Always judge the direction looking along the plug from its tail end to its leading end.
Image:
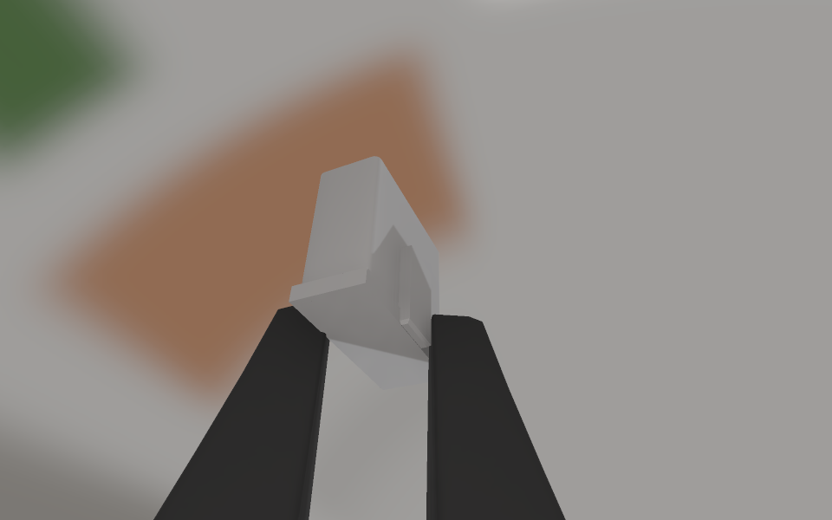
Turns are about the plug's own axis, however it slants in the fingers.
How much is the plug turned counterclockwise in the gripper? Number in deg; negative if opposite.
28.0
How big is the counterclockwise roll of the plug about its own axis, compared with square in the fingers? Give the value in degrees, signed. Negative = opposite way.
28.0
